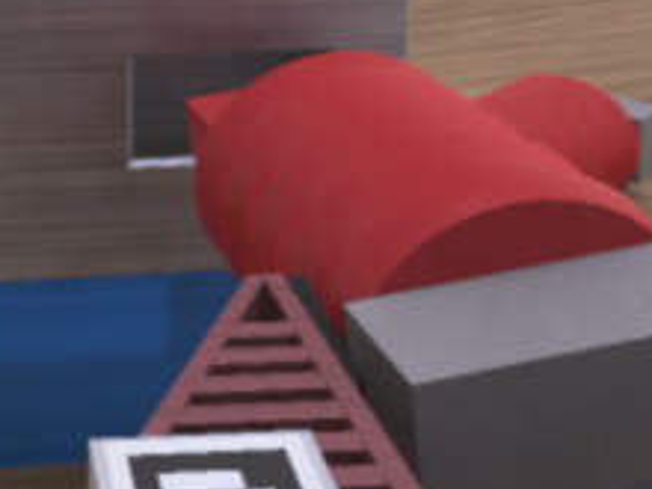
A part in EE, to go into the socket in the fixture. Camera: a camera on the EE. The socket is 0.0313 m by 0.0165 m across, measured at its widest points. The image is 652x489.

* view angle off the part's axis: 28 degrees
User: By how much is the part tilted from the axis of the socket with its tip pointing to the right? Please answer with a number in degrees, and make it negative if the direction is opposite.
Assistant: -2
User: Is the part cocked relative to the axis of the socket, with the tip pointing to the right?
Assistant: no
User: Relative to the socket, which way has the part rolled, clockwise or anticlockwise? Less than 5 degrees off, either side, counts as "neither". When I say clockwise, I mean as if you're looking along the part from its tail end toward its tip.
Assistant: anticlockwise
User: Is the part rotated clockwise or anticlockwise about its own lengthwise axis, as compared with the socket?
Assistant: anticlockwise
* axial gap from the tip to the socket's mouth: 9.8 mm
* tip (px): (287,128)
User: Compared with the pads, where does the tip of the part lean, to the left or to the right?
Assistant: left
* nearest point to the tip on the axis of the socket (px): (251,129)
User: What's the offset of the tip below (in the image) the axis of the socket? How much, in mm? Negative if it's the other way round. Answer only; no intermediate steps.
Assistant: -0.1
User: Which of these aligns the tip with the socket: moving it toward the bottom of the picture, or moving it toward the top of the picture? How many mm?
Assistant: 0.1 mm down
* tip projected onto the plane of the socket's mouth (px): (266,105)
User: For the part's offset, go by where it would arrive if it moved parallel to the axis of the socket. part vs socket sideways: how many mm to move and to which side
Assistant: 5.4 mm, left
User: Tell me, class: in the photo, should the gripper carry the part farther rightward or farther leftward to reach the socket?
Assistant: It should carry it farther leftward.
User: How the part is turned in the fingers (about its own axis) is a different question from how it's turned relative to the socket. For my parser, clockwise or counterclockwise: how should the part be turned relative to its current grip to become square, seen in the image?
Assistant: clockwise
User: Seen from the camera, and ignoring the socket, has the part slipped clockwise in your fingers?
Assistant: No
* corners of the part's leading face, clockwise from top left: (189,99), (373,66), (382,156), (200,190)
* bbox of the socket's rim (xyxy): [132, 51, 332, 162]
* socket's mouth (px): (232,107)
